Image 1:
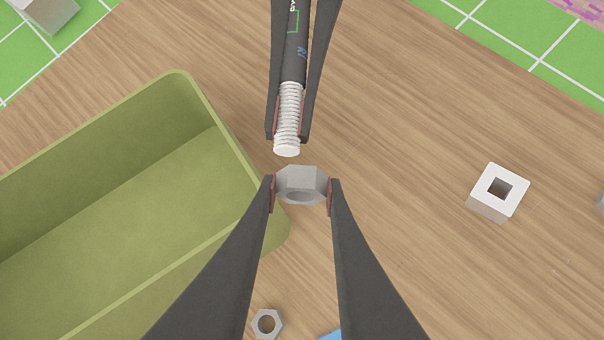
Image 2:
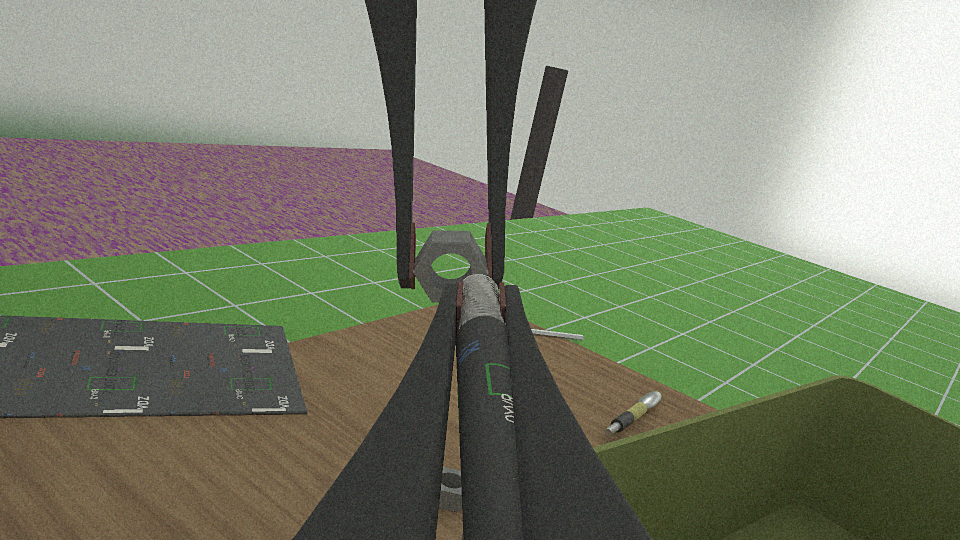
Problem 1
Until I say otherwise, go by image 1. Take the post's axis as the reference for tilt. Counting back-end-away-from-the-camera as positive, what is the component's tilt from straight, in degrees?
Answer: -4 degrees
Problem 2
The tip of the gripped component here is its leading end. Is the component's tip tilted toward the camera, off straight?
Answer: No.
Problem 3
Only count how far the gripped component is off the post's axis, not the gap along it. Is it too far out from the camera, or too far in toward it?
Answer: Too far in toward the camera, 2.0 mm.
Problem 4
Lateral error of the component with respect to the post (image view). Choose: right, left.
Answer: Right
